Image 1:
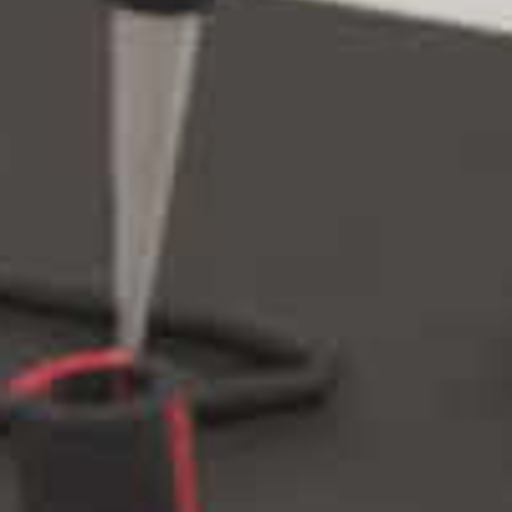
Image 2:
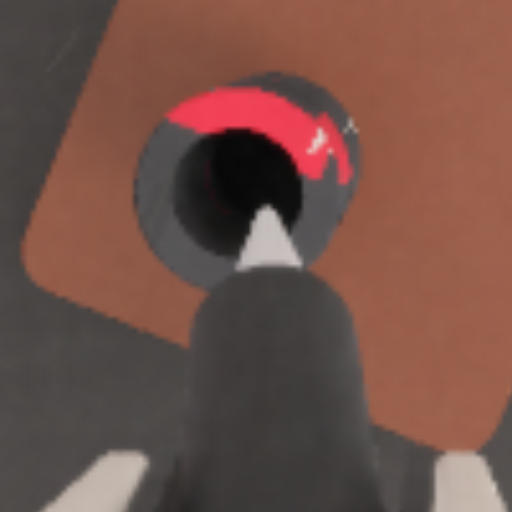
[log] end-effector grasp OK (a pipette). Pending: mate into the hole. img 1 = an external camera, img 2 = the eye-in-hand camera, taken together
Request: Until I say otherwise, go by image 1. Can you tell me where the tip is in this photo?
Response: (128,353)

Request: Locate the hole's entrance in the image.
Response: (99,385)

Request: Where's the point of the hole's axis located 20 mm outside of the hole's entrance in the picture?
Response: (81,226)

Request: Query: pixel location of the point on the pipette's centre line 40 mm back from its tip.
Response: (154,36)

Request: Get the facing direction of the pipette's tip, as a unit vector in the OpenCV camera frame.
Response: [-0.07, 0.93, 0.37]

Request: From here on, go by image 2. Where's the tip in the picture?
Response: (266,217)

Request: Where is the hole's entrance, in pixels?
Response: (237,193)

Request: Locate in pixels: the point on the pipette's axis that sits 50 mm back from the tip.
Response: (273,360)

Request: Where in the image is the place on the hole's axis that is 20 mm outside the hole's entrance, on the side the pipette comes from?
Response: (219,209)

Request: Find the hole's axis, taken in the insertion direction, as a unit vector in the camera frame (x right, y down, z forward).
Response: [0.00, -0.09, 1.00]

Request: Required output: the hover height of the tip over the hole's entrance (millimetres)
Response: 3.3 mm

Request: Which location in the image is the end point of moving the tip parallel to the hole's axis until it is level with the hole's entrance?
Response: (269,214)

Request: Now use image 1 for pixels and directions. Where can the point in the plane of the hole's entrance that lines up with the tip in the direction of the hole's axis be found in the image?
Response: (131,379)

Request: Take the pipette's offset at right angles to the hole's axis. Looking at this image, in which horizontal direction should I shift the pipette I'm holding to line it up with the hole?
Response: To the left.

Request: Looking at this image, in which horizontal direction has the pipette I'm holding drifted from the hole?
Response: To the right.

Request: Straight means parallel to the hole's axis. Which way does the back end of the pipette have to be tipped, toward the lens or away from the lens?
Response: Away from the lens

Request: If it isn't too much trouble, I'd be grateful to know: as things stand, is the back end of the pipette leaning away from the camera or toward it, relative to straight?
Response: Toward

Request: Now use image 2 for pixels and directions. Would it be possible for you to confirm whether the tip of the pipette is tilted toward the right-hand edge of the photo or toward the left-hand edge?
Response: It is tilted toward the left-hand edge.

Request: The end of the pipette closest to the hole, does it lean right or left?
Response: It leans left.

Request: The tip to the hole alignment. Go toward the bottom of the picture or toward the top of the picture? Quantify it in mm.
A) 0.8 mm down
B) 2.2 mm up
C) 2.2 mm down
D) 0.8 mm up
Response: B
